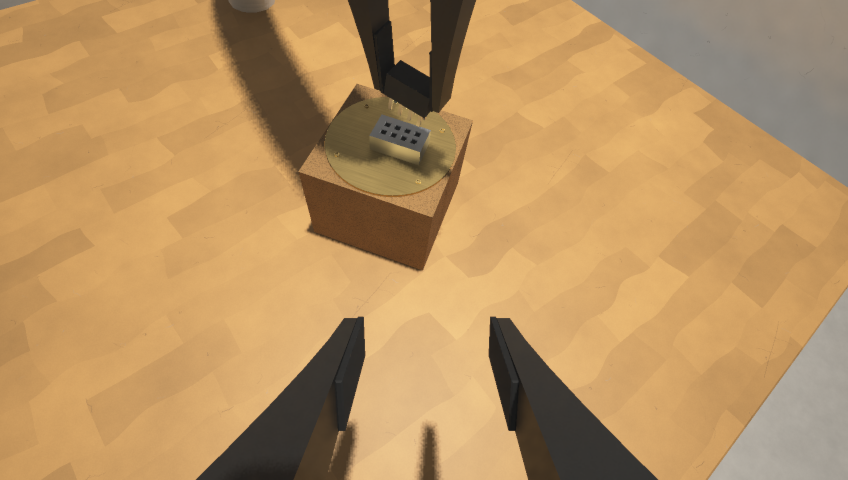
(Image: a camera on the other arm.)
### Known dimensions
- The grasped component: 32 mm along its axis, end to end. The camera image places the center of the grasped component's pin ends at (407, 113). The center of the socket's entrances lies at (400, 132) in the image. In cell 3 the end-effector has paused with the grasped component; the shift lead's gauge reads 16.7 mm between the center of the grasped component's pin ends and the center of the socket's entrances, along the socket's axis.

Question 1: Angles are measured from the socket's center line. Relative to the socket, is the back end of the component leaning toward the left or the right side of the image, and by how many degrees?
Toward the right side, 6 degrees
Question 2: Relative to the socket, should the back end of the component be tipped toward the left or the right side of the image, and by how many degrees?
Toward the left side, 6 degrees
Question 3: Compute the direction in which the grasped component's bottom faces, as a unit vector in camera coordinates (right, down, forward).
[-0.20, 0.44, 0.88]
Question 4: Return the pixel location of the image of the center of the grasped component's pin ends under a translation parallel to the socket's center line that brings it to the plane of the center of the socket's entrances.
(406, 130)
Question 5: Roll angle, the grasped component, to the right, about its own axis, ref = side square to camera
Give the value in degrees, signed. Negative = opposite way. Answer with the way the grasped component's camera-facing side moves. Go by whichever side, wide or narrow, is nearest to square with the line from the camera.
-22
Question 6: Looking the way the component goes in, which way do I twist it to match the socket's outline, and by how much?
Counterclockwise, 11°
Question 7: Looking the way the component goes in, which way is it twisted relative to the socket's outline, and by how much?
Clockwise, 11°
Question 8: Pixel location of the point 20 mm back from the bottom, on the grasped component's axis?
(411, 92)
